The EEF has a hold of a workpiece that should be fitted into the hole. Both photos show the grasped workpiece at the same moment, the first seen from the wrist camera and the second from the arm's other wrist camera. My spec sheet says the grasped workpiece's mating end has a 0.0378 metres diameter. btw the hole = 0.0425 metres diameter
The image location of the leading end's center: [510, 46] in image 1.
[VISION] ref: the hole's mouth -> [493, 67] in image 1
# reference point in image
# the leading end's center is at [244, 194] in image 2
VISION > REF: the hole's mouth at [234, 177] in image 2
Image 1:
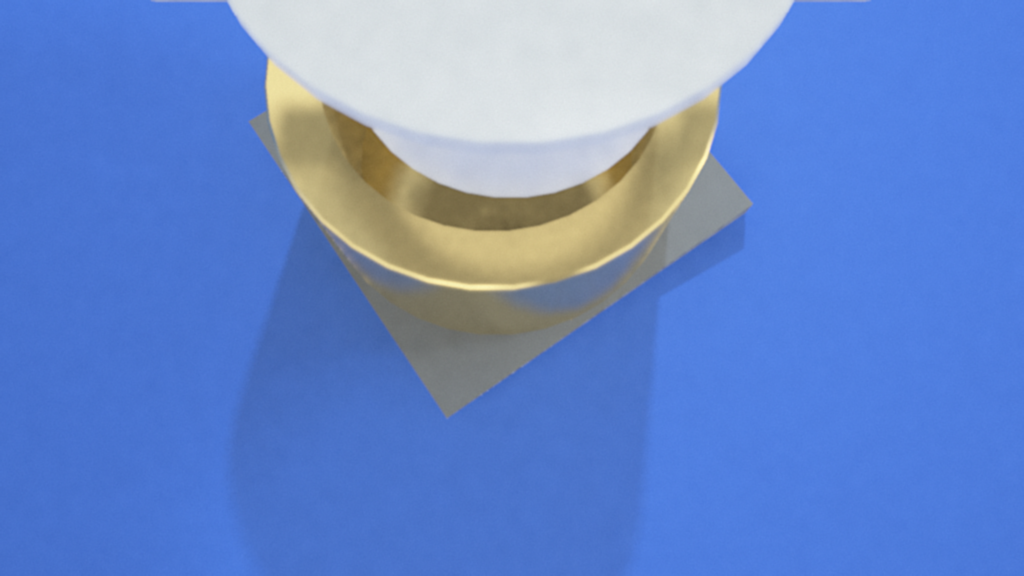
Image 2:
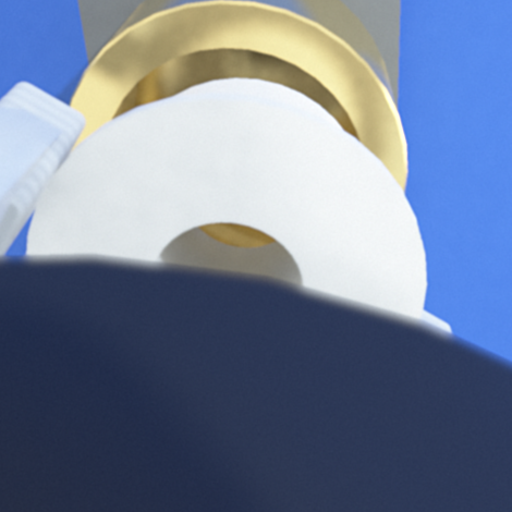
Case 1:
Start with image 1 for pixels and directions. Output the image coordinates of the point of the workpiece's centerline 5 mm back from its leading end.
[510, 20]
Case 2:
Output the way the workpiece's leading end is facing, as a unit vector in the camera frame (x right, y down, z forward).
[0.00, 0.26, 0.97]
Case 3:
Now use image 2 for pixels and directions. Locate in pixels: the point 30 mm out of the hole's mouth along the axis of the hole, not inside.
[214, 273]
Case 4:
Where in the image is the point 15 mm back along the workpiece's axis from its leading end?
[236, 240]
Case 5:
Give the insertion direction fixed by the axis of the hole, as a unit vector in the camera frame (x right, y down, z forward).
[0.00, -0.50, 0.87]
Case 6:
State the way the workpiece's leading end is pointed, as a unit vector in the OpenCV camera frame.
[0.00, -0.50, 0.87]
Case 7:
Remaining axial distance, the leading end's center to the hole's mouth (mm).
4.3 mm
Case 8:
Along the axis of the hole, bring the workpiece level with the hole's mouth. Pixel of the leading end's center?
[246, 182]
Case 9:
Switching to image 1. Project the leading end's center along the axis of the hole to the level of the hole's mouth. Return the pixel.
[510, 65]
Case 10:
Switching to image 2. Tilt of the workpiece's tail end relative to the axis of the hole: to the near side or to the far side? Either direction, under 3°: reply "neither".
neither
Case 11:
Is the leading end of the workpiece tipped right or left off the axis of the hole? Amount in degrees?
0°
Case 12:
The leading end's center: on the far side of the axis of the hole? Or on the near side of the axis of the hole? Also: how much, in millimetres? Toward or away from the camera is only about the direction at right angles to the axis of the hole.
far side, 0.6 mm
